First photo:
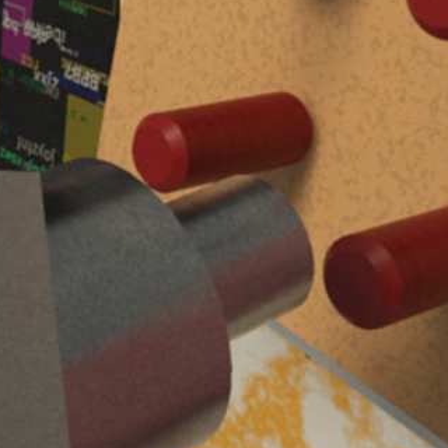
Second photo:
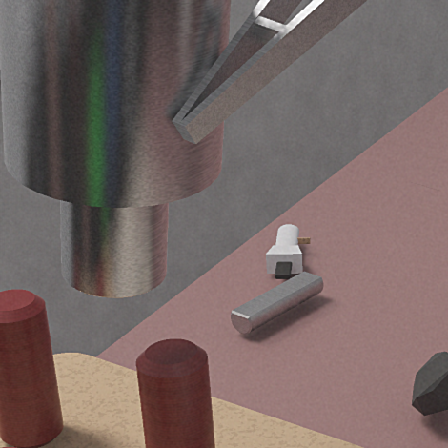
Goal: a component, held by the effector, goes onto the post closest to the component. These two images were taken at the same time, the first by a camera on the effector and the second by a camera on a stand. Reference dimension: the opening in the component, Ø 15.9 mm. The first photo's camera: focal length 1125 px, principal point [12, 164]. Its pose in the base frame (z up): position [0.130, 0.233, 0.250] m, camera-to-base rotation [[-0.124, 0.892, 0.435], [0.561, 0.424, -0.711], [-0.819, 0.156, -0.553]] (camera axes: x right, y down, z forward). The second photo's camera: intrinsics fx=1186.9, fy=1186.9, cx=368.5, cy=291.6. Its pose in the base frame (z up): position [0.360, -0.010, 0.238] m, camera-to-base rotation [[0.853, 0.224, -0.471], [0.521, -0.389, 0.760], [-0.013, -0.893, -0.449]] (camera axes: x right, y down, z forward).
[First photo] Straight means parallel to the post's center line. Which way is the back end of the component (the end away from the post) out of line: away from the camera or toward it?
Away from the camera

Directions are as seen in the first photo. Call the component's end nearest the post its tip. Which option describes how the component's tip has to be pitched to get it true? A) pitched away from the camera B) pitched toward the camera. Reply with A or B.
A

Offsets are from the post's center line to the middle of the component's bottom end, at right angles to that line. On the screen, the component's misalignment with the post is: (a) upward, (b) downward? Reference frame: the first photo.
(a) upward

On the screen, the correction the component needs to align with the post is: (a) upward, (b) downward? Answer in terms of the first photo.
(b) downward

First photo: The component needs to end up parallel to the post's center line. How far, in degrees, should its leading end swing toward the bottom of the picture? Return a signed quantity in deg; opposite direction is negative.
6.4

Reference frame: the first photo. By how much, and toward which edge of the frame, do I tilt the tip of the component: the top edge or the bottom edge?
6.4° toward the bottom edge

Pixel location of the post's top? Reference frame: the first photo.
[352, 285]

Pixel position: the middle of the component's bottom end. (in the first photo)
[260, 243]

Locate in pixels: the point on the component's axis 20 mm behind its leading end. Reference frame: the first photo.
[150, 292]

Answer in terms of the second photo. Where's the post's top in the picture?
[171, 351]

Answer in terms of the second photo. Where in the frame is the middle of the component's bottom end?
[114, 271]

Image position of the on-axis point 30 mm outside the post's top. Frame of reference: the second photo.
[157, 216]

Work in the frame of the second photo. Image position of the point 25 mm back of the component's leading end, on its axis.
[115, 157]

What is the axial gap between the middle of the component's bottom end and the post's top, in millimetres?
17.9 mm

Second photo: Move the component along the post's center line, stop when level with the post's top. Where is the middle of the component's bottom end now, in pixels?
[123, 350]

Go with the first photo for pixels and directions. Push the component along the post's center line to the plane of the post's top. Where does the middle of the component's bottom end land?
[343, 220]
